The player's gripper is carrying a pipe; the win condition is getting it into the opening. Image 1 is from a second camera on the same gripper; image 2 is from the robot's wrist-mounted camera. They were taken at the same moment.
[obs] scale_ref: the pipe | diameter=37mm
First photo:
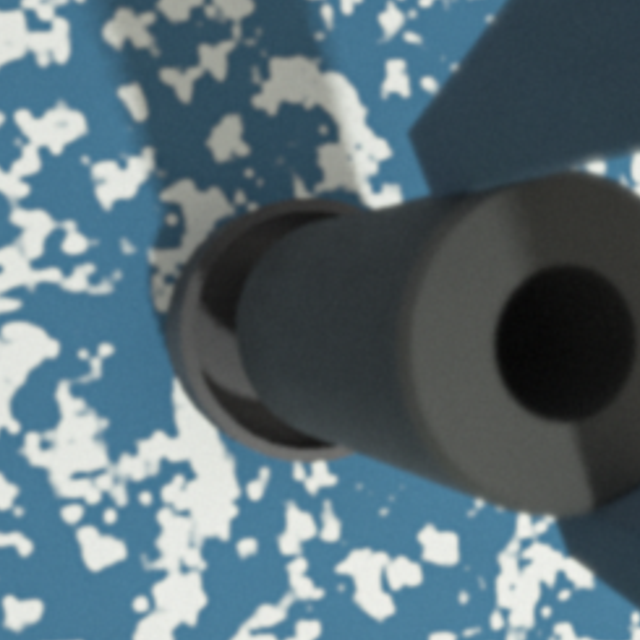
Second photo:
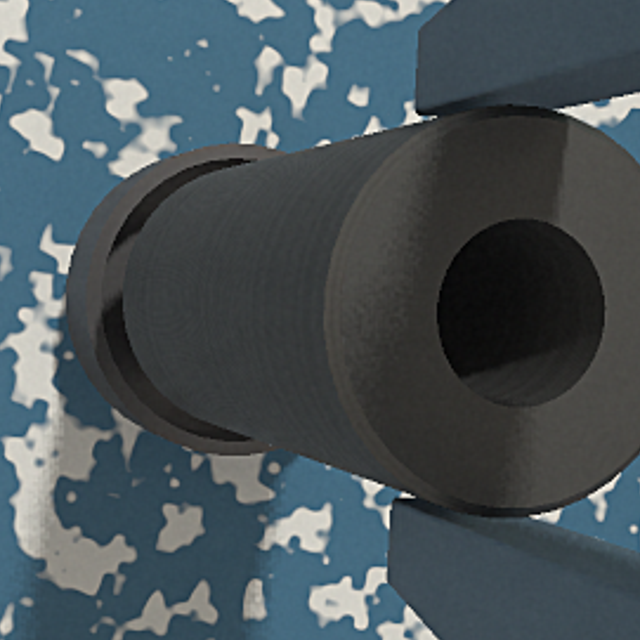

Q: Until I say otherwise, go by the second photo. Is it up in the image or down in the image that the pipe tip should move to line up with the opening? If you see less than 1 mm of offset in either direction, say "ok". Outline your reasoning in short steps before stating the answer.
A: Leading end at (250, 298), opening at (240, 300)
Gap along the axis ≈ 11.4 mm
Pushed straight in, it lands at (226, 296)
Its miss has a component of 2.8 px up in the image
Scale that way ≈ 6.71 px/mm
Offset = 2.8 / 6.71 = 0.4 mm
So: ok

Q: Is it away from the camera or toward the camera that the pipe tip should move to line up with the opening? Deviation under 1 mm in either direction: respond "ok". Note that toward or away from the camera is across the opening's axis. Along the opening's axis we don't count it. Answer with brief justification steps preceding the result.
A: The second photo: leading end at (250, 298), opening at (240, 300)
The first photo: leading end at (344, 329), opening at (313, 330)
Let g be the gap along the axis, d the offset away from the second photo's camera, and s the offset downward in the second photo
s ≈ -0.4 mm
In the second photo it looks 1.5 mm out along the axis: 0.31 g + 0.95 d = 1.5
In the first photo it looks 5.2 mm out along the axis: 0.28 g - 0.86 d - 0.42 s = 5.2
Solving: g = 11.4 mm, d = -2.1 mm
So: away

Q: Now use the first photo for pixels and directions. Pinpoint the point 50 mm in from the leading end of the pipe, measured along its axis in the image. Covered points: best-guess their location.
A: (465, 337)

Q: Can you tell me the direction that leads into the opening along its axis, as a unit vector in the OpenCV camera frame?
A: [-0.31, -0.04, 0.95]

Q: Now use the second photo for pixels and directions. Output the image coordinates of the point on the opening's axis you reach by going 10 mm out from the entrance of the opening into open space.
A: (261, 302)

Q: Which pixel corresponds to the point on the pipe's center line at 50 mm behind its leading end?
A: (398, 306)

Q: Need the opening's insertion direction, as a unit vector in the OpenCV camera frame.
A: [-0.31, -0.05, 0.95]

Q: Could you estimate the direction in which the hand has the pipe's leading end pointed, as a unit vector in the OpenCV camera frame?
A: [-0.31, -0.05, 0.95]

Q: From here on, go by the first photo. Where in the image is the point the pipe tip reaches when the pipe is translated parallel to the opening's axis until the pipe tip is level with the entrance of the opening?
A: (325, 328)

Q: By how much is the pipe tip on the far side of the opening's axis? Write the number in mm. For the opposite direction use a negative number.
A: 2.1

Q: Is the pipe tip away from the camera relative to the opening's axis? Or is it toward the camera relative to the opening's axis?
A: away
